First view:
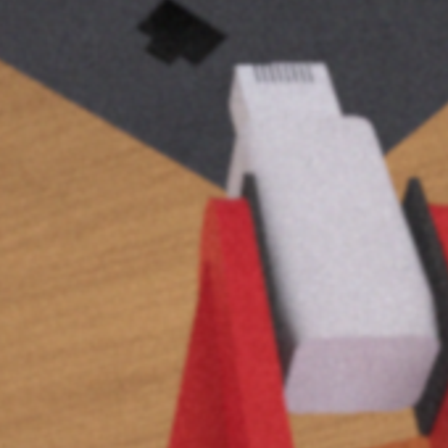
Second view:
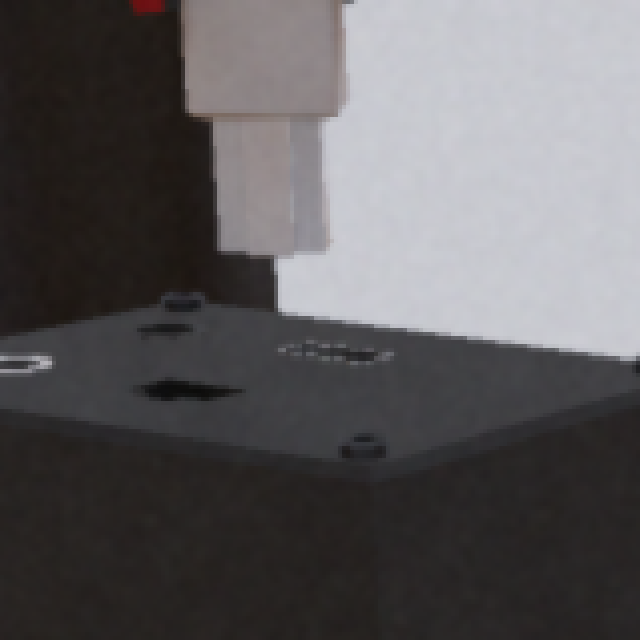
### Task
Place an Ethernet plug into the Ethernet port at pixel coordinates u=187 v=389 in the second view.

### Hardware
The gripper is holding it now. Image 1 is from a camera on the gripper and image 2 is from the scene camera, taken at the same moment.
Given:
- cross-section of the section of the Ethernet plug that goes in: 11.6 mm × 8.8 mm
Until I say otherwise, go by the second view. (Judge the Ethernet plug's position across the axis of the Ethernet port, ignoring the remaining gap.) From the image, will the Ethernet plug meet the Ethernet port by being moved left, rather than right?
Yes
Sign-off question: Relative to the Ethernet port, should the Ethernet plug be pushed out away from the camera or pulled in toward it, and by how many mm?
In toward the camera, 1.4 mm
